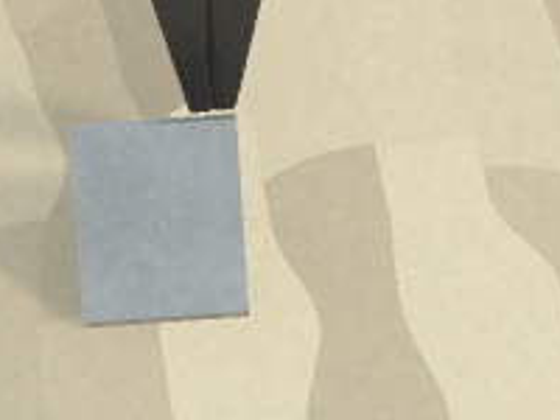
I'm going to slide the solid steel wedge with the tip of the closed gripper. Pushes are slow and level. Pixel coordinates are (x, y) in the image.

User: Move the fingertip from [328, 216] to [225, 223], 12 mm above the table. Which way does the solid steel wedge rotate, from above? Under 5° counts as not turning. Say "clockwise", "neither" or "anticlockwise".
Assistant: neither
